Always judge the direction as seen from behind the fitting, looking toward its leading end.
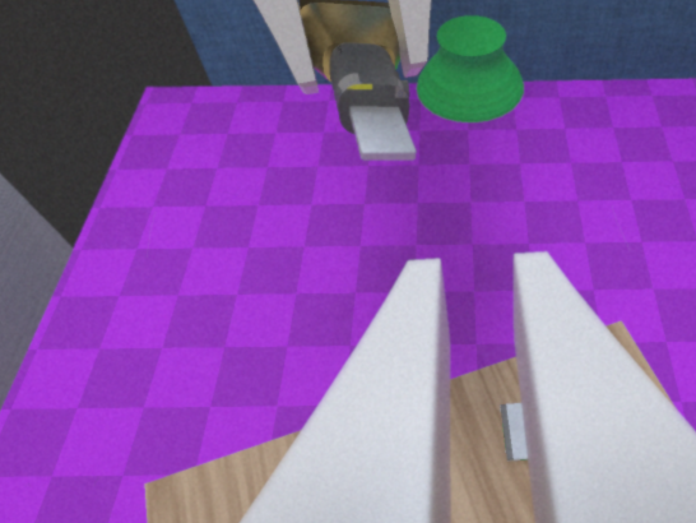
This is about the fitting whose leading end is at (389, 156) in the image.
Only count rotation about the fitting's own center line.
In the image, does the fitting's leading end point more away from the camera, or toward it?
toward
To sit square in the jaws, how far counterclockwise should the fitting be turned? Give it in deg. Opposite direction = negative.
-12
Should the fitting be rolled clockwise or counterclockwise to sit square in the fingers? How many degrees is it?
clockwise, 12°
